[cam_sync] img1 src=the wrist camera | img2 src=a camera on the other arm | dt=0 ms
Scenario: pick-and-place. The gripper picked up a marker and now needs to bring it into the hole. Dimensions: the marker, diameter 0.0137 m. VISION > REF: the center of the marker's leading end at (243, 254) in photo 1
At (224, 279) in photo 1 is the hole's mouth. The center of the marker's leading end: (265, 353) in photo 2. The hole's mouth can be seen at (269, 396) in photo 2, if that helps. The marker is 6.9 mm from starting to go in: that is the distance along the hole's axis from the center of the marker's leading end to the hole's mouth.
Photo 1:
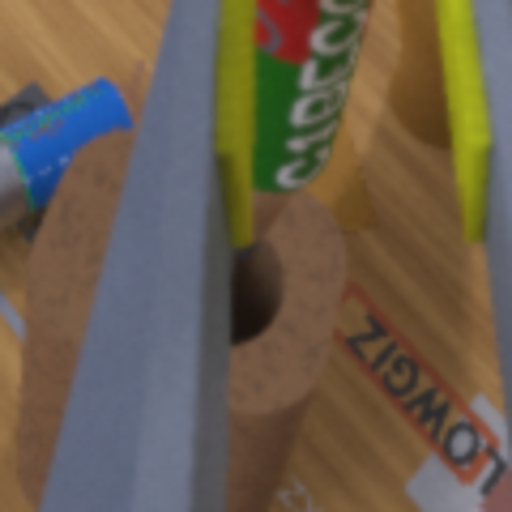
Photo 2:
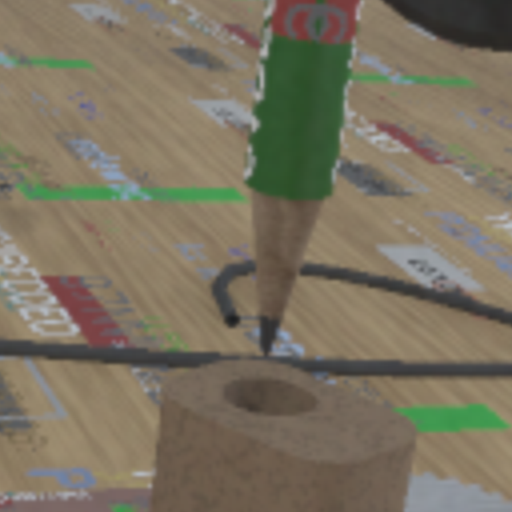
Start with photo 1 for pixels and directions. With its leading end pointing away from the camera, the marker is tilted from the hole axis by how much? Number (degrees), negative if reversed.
-1.0

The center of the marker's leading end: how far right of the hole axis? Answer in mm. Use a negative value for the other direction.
+2

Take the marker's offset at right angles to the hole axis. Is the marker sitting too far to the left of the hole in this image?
No
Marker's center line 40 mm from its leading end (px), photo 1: (287, 65)
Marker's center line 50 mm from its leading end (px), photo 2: (309, 37)
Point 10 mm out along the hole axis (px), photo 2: (277, 337)
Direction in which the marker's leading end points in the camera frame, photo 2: [-0.14, 0.91, 0.39]
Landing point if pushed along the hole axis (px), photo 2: (260, 393)
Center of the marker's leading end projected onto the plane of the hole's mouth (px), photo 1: (236, 281)
